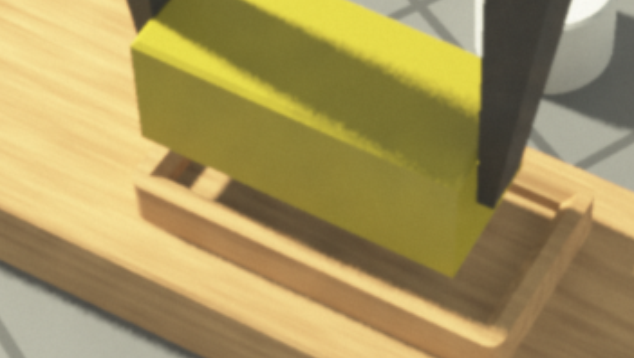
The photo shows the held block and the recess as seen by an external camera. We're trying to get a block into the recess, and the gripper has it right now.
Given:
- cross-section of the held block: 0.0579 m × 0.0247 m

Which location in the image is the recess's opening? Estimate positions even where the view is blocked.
[364, 184]
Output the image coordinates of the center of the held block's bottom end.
[332, 155]
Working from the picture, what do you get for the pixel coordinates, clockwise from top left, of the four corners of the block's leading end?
[223, 44], [514, 171], [450, 274], [149, 138]
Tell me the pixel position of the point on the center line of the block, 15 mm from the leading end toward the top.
[331, 99]
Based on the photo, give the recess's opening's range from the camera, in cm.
36.1 cm
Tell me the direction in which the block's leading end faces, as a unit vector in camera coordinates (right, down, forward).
[-0.09, 0.65, 0.75]
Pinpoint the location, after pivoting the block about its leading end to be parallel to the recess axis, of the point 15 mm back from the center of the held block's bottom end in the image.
[329, 97]
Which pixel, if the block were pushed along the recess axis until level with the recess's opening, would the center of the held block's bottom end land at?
[333, 172]
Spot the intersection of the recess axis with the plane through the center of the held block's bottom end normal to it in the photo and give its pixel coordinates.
[363, 167]
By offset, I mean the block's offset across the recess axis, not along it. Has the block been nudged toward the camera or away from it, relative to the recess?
Away from it
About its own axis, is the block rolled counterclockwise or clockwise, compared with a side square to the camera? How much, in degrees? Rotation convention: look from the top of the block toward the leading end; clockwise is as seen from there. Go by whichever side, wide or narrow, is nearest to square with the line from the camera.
Clockwise, 31°
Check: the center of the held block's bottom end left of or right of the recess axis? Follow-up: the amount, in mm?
Left, 5.0 mm
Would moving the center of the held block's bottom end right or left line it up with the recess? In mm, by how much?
Right, 5.0 mm
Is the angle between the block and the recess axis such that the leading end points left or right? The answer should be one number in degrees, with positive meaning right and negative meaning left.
-1
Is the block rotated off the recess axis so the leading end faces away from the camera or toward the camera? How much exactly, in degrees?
Away, 2°
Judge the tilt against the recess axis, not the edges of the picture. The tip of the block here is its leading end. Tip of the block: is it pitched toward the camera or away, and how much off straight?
Away, 2°
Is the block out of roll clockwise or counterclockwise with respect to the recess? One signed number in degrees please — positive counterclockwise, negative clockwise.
+1
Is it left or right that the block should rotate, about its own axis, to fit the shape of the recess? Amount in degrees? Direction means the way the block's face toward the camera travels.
Left, 1°
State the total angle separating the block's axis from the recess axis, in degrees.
2°
